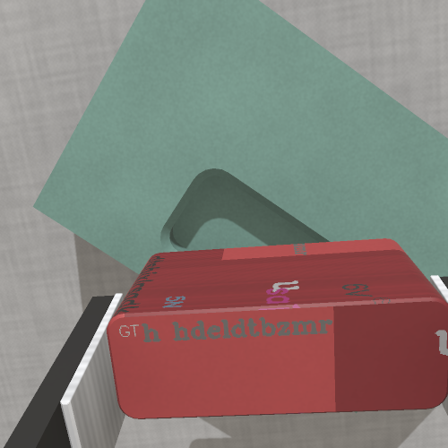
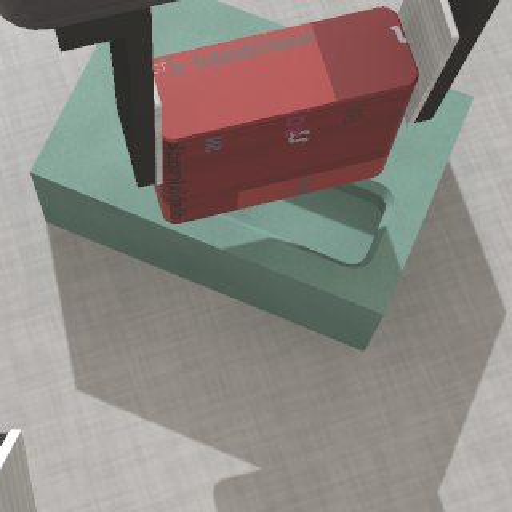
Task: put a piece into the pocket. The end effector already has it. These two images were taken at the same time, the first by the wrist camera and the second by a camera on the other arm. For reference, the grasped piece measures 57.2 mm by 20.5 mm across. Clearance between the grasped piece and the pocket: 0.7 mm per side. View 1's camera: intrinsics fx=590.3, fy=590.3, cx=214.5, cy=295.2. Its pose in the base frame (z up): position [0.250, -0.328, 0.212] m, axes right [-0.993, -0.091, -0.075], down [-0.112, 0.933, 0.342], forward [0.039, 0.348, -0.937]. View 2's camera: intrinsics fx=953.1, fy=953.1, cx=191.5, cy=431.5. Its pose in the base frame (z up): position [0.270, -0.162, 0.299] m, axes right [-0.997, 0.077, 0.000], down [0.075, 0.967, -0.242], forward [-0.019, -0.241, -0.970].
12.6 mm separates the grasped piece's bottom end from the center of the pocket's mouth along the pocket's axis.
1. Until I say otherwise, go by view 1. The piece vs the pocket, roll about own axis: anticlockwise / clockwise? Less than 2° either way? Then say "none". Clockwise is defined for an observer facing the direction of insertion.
Anticlockwise
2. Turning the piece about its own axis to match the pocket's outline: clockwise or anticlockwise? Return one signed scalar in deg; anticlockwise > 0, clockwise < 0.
-38
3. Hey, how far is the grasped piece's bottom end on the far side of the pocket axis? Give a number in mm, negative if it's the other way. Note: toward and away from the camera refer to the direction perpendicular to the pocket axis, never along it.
-1
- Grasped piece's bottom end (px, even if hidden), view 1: [272, 288]
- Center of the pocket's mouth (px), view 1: [283, 272]
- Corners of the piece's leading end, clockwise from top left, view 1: [147, 254], [398, 239], [397, 321], [157, 333]
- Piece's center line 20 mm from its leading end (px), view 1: [274, 321]
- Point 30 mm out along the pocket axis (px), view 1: [288, 318]
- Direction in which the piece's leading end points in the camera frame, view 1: [0.08, -0.34, 0.94]
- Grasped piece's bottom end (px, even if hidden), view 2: [266, 165]
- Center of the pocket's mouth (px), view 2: [273, 189]
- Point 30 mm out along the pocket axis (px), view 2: [283, 126]
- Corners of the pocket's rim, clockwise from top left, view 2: [188, 115], [391, 195], [361, 265], [154, 183]
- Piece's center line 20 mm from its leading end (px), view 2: [272, 120]
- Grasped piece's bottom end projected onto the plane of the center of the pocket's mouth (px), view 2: [262, 189]
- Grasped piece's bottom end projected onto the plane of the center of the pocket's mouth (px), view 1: [272, 271]
